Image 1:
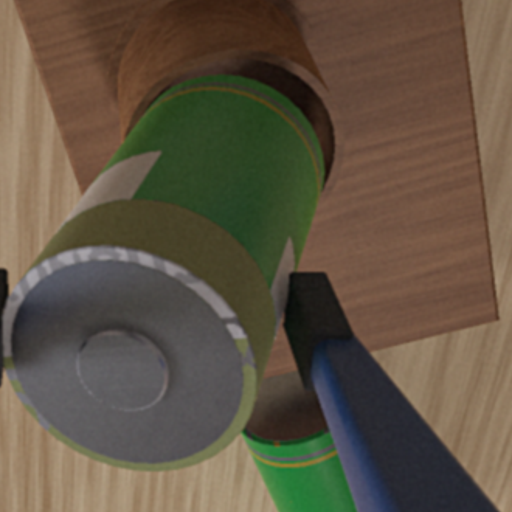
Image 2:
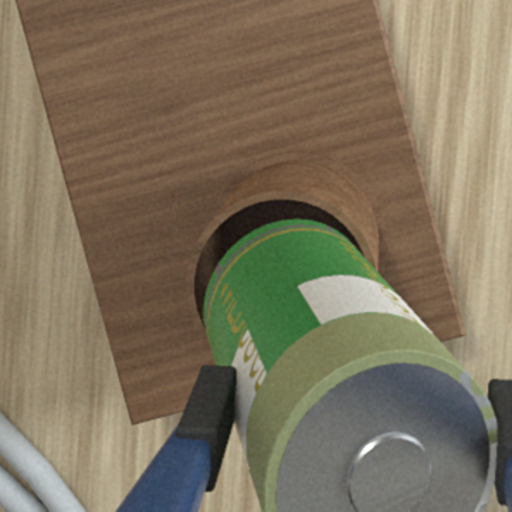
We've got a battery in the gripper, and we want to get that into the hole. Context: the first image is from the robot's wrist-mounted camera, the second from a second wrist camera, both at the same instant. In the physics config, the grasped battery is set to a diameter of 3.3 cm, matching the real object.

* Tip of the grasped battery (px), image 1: (226, 167)
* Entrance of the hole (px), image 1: (233, 155)
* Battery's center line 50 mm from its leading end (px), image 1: (147, 320)
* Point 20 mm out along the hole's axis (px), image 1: (248, 211)
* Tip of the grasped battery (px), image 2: (288, 301)
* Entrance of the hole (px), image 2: (281, 286)
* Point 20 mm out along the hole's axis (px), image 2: (269, 323)
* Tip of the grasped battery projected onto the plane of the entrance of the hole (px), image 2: (291, 291)
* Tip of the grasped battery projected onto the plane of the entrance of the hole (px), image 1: (222, 151)

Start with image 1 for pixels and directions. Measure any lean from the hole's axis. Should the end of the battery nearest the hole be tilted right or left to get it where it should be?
left

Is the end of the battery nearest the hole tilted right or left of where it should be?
right

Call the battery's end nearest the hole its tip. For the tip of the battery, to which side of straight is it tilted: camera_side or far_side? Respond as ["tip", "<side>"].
["tip", "far_side"]

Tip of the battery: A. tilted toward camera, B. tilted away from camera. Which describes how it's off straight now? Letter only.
B

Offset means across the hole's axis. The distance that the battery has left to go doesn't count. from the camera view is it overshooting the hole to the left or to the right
to the left

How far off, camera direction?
1 mm too close to the camera.
